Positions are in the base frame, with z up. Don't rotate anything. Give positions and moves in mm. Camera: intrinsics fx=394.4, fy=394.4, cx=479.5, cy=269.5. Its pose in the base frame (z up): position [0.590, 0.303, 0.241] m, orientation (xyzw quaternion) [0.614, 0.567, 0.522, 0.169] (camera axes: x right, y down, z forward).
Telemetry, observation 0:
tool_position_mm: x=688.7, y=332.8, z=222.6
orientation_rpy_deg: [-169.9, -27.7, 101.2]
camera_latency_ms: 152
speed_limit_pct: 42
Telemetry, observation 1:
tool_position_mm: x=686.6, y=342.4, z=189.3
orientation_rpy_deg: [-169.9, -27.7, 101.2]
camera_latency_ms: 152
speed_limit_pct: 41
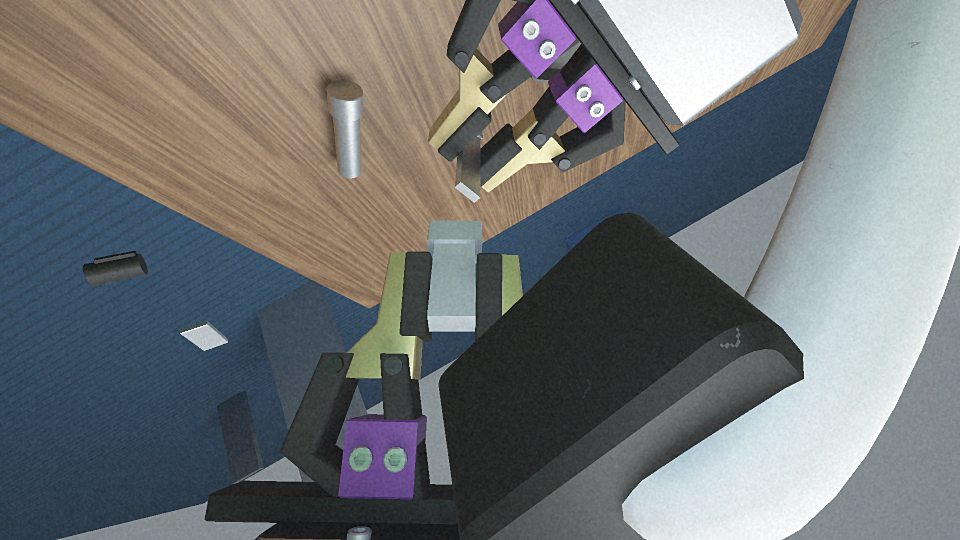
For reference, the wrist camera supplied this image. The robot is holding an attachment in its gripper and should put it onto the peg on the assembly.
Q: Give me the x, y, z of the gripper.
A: x=686.6, y=342.4, z=189.3

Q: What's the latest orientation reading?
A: [-169.9, -27.7, 101.2]
